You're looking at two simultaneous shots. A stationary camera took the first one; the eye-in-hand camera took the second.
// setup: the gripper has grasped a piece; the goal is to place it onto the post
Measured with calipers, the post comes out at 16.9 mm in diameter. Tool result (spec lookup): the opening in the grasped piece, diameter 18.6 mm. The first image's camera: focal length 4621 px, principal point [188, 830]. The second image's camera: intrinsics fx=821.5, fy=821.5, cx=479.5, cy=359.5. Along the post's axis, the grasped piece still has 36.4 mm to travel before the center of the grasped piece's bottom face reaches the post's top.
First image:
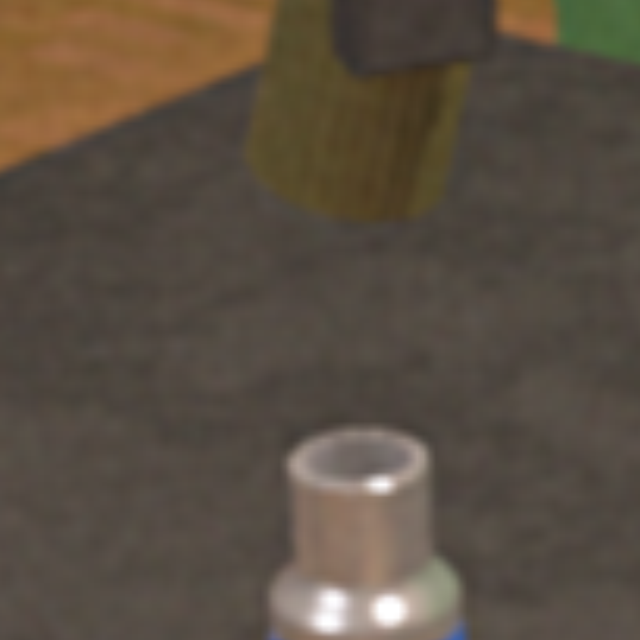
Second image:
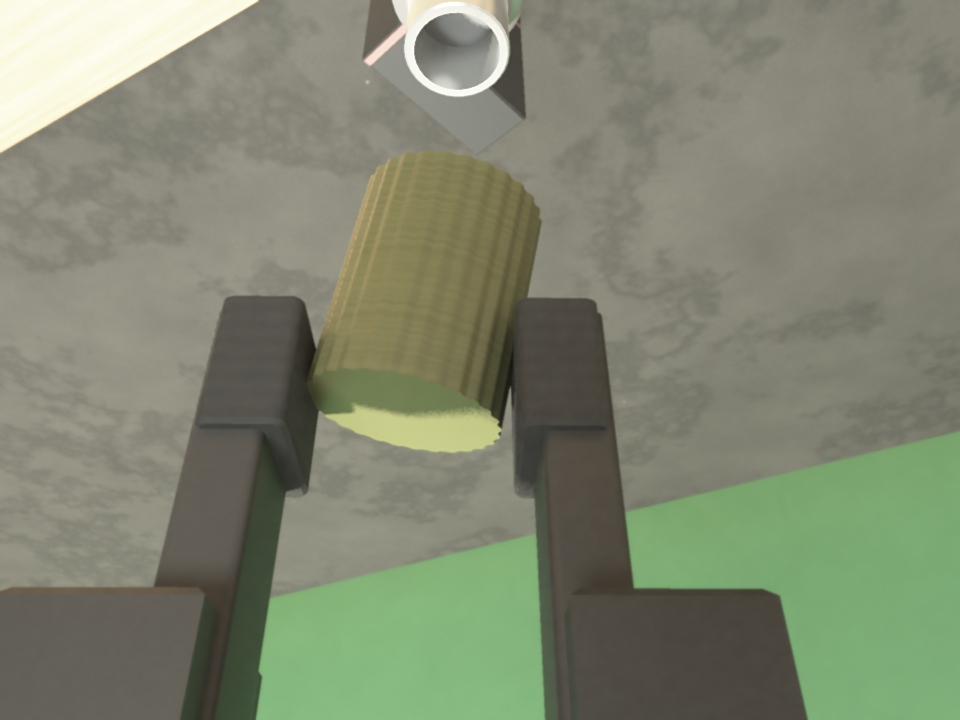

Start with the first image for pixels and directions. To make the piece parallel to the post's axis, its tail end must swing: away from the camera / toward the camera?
away

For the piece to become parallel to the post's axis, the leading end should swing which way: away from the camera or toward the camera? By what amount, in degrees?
toward, 8°

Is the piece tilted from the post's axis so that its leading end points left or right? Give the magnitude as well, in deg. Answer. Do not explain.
left, 13°

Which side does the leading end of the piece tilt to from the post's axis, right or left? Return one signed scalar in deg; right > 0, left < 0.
-13
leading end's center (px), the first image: [344, 171]
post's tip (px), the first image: [358, 458]
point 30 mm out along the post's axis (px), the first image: [347, 223]
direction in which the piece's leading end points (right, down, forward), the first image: [-0.17, 0.80, 0.58]
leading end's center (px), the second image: [454, 210]
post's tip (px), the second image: [457, 52]
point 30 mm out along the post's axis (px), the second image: [454, 179]
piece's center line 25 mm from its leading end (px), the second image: [412, 376]
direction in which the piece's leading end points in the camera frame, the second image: [0.19, -0.88, 0.43]
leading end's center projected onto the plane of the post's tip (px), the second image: [457, 52]
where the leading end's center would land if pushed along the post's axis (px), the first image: [358, 458]

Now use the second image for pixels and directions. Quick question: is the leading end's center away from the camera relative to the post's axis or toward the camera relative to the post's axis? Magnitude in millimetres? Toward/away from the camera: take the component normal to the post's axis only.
0.0 mm
